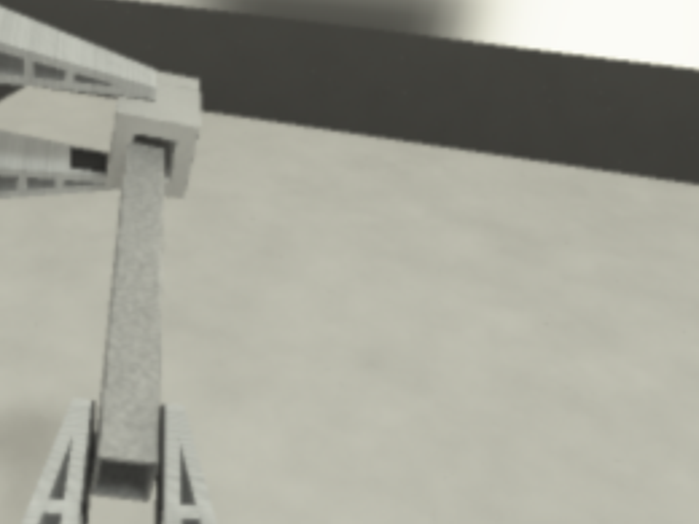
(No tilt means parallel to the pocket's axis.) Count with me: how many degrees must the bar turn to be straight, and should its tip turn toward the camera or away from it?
2.6 degrees, toward the camera.
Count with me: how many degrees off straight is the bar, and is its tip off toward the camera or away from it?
2.6 degrees, away from the camera.
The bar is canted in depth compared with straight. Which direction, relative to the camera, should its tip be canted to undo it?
Toward the camera
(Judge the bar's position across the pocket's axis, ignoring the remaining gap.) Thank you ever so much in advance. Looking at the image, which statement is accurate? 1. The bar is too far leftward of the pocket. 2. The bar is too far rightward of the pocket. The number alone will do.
1
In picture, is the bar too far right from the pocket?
No
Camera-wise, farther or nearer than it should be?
Farther
